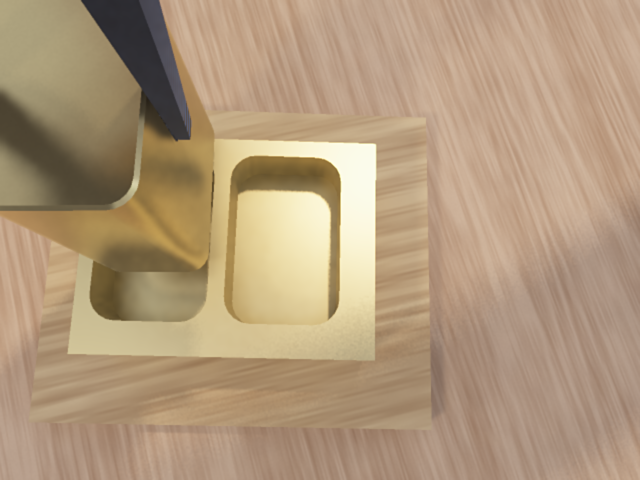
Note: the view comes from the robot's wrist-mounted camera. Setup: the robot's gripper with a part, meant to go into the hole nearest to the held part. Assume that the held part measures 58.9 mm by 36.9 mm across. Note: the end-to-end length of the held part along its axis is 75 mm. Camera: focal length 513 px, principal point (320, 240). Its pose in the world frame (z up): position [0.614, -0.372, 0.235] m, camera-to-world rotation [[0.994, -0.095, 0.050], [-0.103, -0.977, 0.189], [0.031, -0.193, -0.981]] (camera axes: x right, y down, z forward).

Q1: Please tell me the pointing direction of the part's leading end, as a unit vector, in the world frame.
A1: [0.02, -0.05, -1.00]
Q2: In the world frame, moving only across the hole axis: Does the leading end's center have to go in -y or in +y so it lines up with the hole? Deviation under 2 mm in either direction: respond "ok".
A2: -y
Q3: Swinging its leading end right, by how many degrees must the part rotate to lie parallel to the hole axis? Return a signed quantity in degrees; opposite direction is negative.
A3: -1
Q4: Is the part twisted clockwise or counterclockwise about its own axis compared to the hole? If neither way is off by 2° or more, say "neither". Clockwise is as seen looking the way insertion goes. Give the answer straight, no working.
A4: neither
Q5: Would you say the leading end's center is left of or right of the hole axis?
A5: Right
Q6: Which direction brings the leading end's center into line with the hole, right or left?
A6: Left
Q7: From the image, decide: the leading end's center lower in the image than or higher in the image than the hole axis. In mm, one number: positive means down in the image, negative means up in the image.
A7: -14
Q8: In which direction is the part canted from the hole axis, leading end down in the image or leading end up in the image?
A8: Down
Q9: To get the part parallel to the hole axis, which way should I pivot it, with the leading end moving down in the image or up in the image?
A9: Up
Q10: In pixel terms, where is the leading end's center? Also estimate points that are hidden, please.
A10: (161, 193)
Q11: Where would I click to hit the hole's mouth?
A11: (153, 234)
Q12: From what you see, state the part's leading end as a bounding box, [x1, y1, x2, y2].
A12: [106, 121, 213, 270]
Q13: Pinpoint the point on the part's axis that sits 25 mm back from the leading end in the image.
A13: (138, 167)
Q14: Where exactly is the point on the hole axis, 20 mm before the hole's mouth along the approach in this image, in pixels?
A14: (136, 221)
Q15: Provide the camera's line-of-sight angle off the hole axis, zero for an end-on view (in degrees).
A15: 20
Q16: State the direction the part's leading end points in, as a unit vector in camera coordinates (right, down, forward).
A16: [-0.01, 0.24, 0.97]
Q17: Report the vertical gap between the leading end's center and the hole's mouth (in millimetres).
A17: 8
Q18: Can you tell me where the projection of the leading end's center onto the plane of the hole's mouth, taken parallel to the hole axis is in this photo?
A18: (167, 199)
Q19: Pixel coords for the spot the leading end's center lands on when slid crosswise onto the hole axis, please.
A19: (147, 229)
